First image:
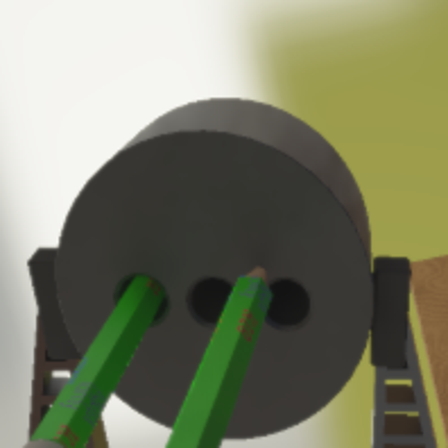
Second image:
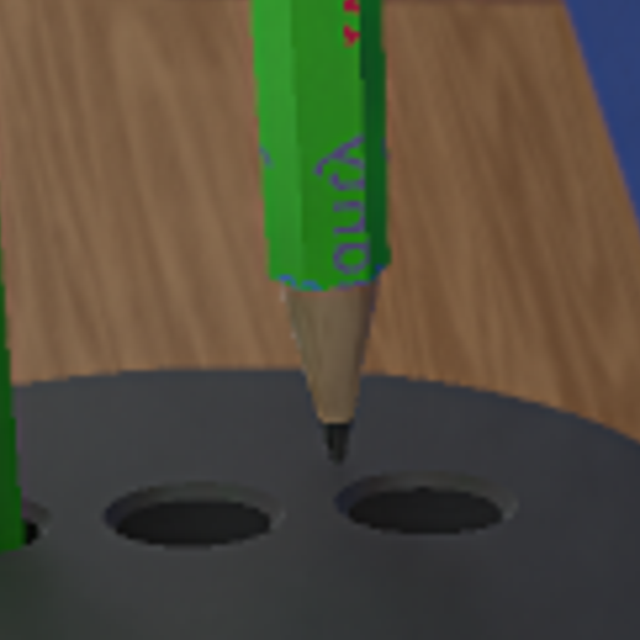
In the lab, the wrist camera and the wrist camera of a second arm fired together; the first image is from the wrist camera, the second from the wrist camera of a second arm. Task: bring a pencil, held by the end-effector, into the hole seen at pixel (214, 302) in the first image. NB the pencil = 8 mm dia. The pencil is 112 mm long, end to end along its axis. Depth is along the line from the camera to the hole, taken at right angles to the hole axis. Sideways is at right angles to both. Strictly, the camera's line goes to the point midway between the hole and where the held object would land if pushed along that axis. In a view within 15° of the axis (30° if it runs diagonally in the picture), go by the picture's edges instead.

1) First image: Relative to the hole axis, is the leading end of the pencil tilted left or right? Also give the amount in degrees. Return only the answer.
Right, 2°

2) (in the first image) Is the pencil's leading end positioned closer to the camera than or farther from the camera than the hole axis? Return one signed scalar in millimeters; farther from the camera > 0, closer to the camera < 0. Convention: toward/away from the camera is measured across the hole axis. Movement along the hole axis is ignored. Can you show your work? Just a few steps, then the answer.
The first image: leading end at (262, 266), hole at (214, 302)
The second image: leading end at (338, 461), hole at (194, 513)
Let g be the gap along the axis, d the offset away from the first image's camera, and s the offset to the right in the first image
s ≈ 6.9 mm
In the first image it looks -10.7 mm out along the axis: 0.38 g + 0.93 d - 0.05 s = -10.7
In the second image it looks 3.2 mm out along the axis: 0.94 g - 0.33 d - 0.11 s = 3.2
Solving: g = 0.3 mm, d = -11.2 mm
Answer: -11.2

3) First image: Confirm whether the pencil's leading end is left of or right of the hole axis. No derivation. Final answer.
Right

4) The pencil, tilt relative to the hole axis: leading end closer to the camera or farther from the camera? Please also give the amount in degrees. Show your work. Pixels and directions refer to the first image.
If it were straight, the pencil would be seen about 19° from end-on
It's seen about 24° from end-on
Its rear end leans 24 - 19 = 5° farther from the camera, so its leading end points closer to the camera
Answer: Closer, 5°
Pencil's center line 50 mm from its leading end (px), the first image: (214, 390)
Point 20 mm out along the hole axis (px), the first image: (199, 340)
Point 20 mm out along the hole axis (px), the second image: (185, 193)
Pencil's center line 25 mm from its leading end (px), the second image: (320, 81)
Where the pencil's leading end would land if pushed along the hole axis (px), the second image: (338, 464)
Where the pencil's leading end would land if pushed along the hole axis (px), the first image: (262, 266)

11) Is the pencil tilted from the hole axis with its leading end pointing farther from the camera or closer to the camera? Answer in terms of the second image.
Farther

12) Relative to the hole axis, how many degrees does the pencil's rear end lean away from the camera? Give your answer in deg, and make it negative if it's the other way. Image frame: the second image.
-5
